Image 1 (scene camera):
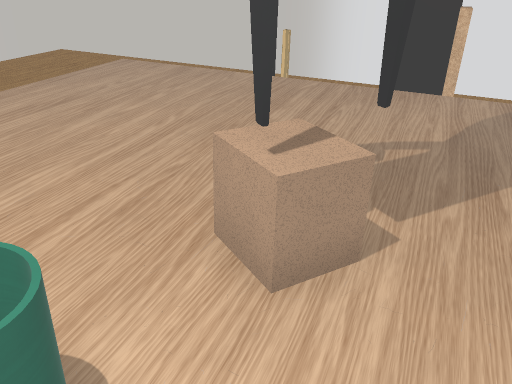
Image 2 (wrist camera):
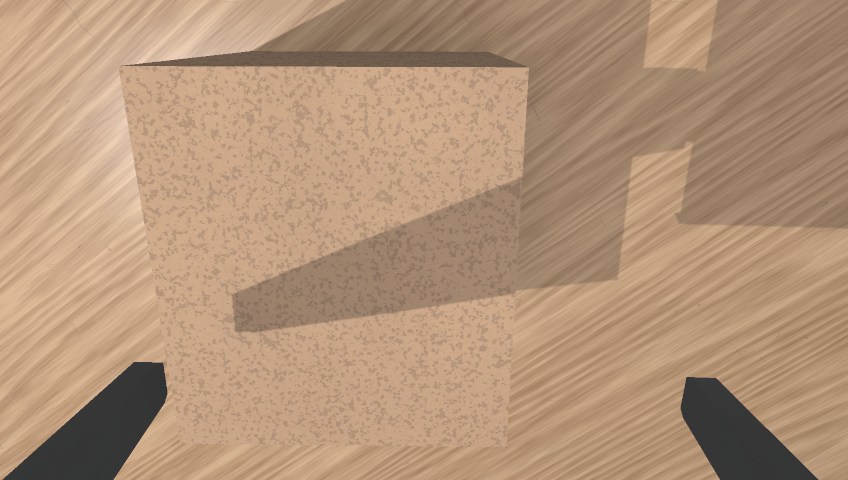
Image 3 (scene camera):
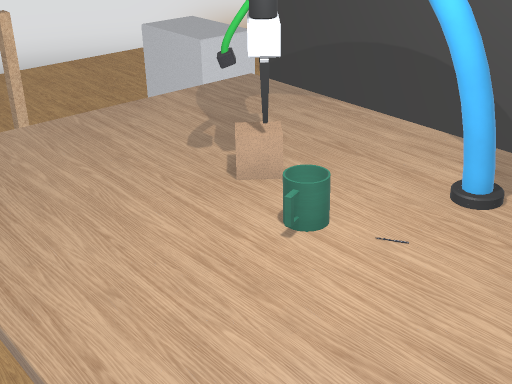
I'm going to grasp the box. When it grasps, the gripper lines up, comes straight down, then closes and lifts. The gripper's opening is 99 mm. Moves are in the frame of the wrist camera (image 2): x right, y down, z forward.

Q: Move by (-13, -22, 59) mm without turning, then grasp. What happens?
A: It's held firmly, and lifts cleanly.

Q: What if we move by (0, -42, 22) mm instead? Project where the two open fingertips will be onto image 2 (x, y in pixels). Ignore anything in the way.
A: (208, 173) and (640, 185)

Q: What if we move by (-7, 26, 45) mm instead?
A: (212, 435) and (581, 446)
